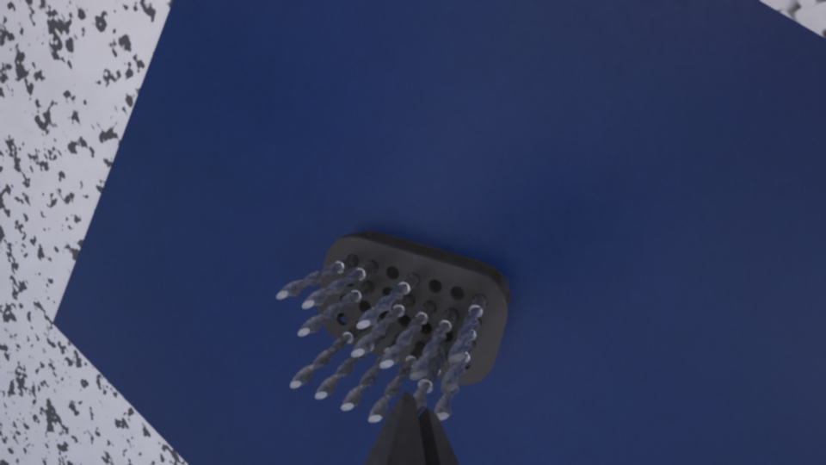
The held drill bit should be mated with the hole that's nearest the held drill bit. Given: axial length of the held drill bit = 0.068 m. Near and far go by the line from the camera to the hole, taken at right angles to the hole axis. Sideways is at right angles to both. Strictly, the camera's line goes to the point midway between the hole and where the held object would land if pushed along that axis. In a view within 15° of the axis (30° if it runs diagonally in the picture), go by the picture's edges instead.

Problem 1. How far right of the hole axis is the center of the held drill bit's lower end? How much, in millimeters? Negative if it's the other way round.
0.1

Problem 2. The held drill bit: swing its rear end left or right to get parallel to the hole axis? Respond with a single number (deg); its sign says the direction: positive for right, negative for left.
-3

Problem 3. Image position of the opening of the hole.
[446, 335]

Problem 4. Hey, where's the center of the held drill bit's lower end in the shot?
[442, 344]

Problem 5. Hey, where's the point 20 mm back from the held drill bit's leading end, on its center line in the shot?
[431, 370]

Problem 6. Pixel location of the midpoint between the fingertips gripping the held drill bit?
[412, 411]

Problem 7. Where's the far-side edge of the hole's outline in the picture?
[443, 340]

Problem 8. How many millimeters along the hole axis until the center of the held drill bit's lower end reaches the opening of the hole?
8.8 mm

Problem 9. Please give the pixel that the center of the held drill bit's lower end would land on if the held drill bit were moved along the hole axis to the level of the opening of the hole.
[446, 335]
